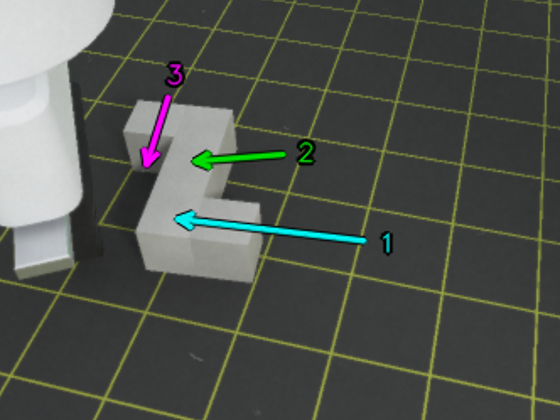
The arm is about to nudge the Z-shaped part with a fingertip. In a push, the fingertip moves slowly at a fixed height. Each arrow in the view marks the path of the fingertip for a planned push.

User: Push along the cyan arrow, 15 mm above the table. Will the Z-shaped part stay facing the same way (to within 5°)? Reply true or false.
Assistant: false
